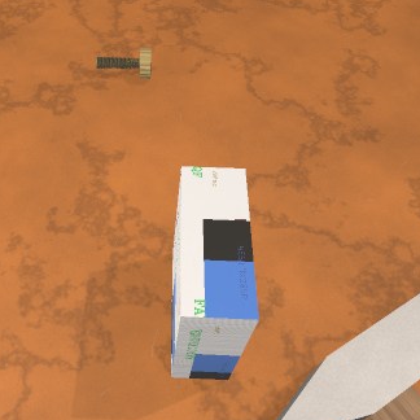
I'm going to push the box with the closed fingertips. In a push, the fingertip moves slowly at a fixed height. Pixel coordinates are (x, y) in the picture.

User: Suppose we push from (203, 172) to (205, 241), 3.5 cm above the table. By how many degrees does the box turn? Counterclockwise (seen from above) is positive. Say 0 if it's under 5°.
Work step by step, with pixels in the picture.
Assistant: In the picture, it goes mostly down.
The center of mass is at (206, 278).
The push's line passes through the center of mass.
Pushing down, through the center of mass, slides it with almost no turn.
Answer: 0
